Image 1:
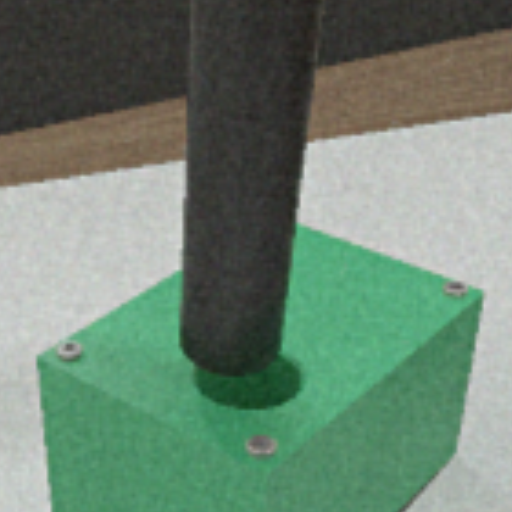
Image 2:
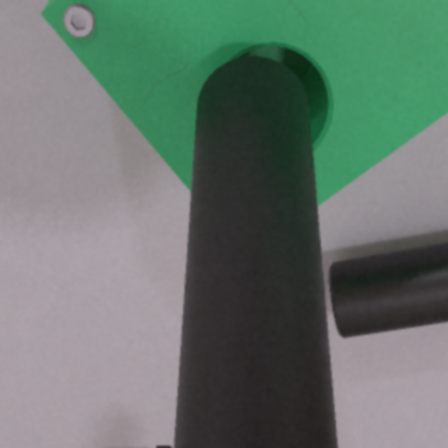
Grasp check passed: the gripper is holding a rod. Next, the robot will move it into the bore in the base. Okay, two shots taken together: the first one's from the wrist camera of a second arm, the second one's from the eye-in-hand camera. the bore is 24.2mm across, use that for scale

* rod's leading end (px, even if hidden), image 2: (252, 109)
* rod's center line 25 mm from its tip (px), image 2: (253, 176)

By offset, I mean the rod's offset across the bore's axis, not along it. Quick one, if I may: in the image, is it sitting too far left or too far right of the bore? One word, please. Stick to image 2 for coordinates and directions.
left

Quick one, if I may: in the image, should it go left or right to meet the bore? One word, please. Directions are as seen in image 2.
right
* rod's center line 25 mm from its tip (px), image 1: (237, 255)
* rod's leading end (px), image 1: (230, 344)
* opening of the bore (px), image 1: (249, 375)

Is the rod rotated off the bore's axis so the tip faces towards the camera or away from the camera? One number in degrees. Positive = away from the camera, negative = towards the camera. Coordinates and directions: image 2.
-9

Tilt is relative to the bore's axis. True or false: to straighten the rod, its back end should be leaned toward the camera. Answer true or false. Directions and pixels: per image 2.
true
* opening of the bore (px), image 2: (271, 108)
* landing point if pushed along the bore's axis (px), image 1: (229, 371)

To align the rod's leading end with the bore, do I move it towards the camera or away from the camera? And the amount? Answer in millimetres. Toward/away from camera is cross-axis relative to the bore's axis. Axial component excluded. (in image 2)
2.3 mm away
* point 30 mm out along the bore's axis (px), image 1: (253, 258)

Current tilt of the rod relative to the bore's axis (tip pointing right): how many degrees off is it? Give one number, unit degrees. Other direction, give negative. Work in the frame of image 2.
1
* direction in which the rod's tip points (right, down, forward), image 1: [-0.02, 0.70, 0.71]
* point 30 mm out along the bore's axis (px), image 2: (275, 161)
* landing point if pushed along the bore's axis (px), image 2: (252, 97)
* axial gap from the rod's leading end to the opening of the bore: 7.6 mm

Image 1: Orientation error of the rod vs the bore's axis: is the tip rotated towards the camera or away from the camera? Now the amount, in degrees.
9° away

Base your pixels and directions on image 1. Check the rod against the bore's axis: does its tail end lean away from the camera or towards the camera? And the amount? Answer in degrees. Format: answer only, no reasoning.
9° towards
